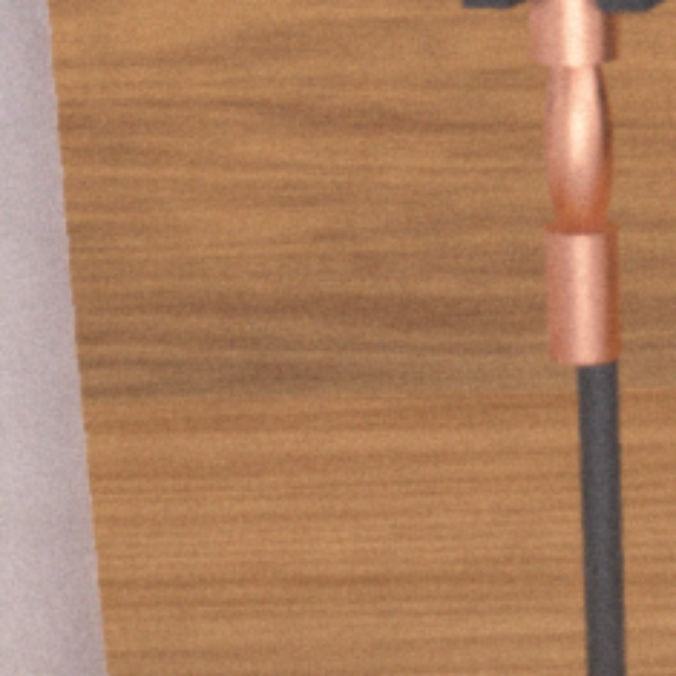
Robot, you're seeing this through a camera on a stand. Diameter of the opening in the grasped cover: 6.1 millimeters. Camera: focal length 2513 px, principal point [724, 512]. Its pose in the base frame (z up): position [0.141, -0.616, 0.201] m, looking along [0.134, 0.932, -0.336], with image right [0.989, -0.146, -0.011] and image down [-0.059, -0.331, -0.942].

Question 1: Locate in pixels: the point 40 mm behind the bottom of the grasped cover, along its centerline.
[575, 57]
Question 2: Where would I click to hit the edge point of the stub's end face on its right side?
[618, 359]
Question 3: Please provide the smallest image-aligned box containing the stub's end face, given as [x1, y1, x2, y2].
[576, 354, 618, 365]
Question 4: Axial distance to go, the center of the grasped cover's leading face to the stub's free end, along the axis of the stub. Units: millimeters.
0.9 mm
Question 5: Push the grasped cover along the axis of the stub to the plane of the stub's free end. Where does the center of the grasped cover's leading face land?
[585, 362]
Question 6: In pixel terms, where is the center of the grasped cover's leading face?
[585, 355]
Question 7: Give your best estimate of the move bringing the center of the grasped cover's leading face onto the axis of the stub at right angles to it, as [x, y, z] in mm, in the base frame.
[1.7, 0.8, 0.0]
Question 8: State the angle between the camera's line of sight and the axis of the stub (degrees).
74°
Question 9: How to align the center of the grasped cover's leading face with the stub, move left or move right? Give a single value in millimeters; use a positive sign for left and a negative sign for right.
-1.7
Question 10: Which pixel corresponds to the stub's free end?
[597, 359]
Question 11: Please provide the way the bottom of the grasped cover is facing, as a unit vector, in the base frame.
[0.00, 0.00, -1.00]
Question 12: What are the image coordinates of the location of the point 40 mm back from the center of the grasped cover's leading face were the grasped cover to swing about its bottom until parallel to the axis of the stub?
[575, 57]
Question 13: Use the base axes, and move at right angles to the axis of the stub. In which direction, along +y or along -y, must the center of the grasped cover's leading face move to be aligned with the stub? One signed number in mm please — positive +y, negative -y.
0.8
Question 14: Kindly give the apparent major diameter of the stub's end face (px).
42 px
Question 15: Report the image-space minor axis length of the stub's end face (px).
12 px
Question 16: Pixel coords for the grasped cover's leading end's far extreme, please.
[584, 345]
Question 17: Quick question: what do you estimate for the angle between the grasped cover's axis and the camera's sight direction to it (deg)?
74°
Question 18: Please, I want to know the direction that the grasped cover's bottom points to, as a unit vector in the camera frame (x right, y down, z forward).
[0.01, 0.94, 0.34]
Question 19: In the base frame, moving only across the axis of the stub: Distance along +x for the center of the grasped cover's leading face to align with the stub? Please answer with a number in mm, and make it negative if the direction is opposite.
1.7
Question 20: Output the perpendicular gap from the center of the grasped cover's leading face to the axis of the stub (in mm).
1.9 mm
